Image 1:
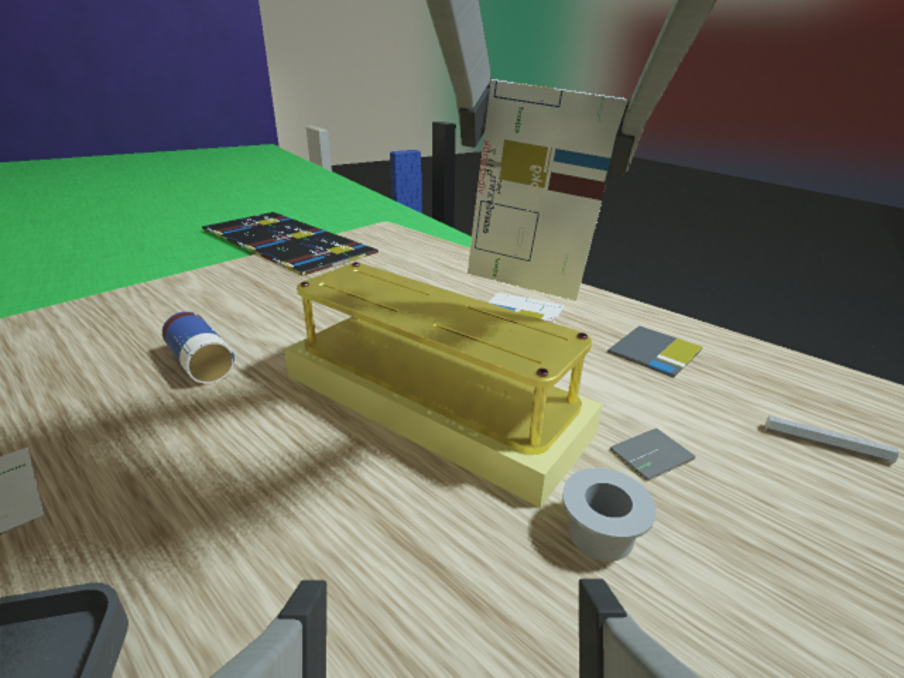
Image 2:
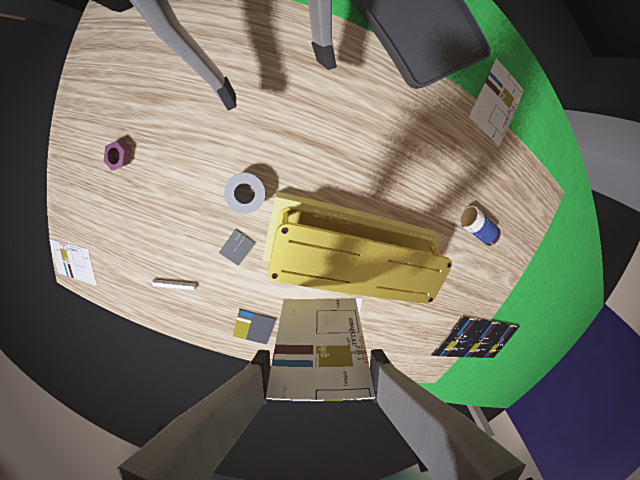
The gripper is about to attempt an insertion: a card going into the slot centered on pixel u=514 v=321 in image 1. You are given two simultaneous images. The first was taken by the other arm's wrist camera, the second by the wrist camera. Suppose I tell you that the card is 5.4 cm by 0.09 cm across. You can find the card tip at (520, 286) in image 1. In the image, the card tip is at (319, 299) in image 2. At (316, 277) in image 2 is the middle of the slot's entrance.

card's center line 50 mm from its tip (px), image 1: (539, 181)
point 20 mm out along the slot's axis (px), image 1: (517, 282)
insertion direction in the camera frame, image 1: [-0.02, 0.88, 0.48]
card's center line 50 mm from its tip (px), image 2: (320, 348)
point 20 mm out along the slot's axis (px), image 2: (319, 292)
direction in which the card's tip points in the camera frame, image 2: [0.00, -0.40, 0.92]
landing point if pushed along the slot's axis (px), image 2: (318, 288)
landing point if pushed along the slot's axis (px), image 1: (518, 312)
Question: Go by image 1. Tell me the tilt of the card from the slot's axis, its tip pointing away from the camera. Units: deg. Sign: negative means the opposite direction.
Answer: 2.7
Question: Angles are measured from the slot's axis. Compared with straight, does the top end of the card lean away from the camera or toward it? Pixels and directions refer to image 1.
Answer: toward
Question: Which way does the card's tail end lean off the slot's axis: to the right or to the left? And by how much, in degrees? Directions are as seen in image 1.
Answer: right, 5.0°
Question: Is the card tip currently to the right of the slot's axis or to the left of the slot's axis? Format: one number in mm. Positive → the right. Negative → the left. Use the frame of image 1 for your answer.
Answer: 1.5
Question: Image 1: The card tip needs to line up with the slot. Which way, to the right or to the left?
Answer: left
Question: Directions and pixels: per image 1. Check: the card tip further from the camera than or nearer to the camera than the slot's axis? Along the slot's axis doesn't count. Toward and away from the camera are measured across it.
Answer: further
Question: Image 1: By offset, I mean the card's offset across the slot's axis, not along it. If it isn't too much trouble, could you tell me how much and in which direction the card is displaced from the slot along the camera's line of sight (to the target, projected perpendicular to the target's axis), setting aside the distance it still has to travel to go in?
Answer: 10.8 mm away from the camera
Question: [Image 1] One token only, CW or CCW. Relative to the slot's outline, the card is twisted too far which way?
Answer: CCW
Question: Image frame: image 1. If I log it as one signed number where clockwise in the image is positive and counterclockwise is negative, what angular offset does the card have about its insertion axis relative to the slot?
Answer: -15.4°
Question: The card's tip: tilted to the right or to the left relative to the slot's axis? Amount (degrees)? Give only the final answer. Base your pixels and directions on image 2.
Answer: right, 5.2°
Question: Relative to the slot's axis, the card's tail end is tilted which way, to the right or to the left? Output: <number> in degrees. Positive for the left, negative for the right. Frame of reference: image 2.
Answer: 5.2
